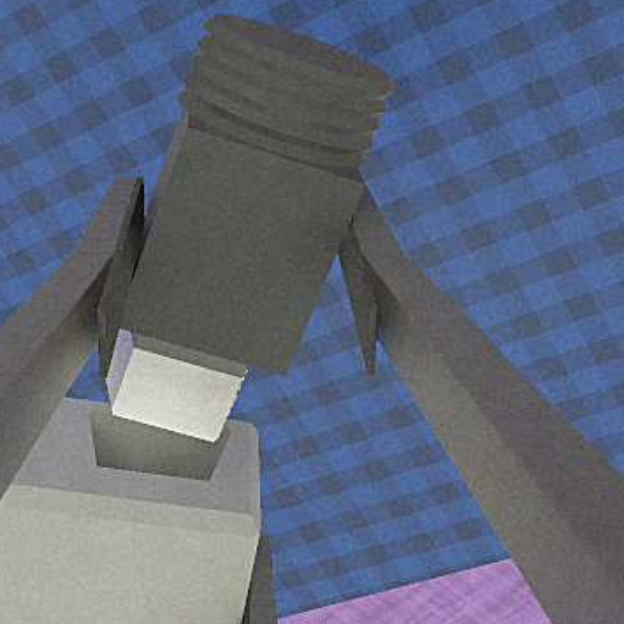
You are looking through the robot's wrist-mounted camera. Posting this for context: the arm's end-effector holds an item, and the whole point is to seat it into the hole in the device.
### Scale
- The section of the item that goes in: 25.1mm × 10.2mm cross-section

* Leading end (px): (165, 406)
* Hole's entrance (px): (157, 445)
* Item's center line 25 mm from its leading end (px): (212, 283)
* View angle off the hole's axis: 47 degrees
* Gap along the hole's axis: 17.4 mm
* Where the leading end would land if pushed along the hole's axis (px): (151, 490)

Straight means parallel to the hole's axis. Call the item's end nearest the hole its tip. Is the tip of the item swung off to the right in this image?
No.

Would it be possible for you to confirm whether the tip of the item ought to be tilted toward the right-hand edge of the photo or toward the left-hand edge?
It ought to be tilted toward the right-hand edge.

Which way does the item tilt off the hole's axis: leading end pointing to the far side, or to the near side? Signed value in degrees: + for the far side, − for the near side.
0

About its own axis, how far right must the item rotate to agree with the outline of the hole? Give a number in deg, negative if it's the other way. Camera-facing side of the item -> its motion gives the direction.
-1

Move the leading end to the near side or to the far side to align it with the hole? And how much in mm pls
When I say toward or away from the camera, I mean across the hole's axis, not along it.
Far side, 10.3 mm

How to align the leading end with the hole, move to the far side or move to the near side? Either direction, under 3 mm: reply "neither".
Far side
